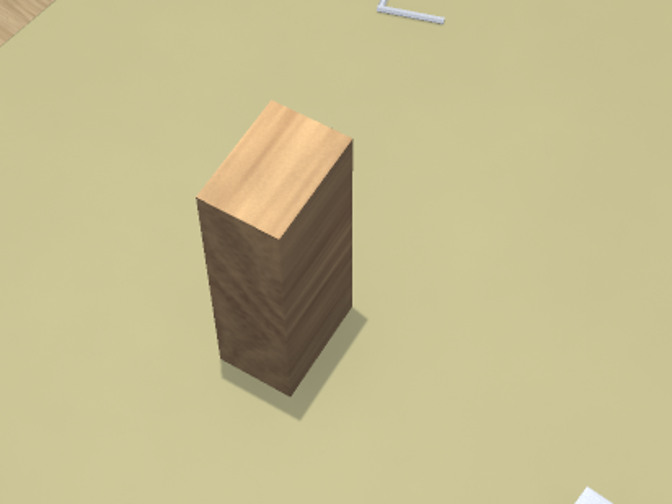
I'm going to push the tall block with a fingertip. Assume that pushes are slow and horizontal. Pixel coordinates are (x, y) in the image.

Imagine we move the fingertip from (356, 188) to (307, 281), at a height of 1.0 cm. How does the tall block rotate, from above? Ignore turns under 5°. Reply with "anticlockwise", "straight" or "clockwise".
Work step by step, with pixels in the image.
In the image, it goes mostly down.
The center of mass is at (281, 257). Projected to the push's height, it's at (285, 319).
The push's line passes through the center of mass.
Pushing down, through the center of mass, slides it with almost no turn.
Answer: straight
